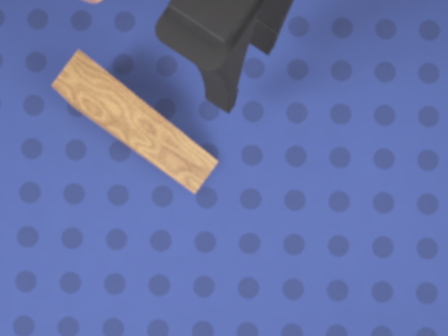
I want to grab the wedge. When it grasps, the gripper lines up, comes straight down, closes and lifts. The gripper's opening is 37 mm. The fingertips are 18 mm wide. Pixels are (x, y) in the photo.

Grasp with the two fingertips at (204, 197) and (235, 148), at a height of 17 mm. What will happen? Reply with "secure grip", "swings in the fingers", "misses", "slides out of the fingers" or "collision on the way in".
misses
